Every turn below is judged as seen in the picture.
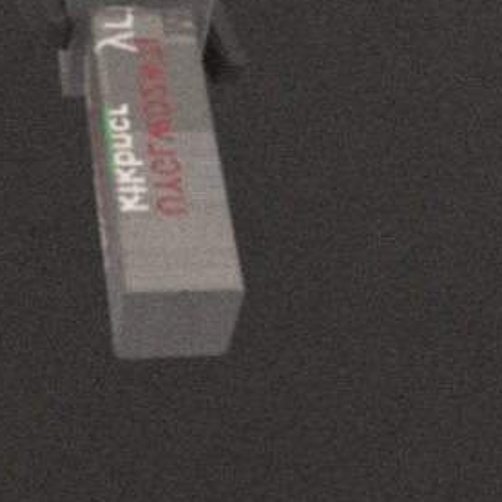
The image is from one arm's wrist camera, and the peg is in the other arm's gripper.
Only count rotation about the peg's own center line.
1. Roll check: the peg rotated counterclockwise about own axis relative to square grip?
Yes
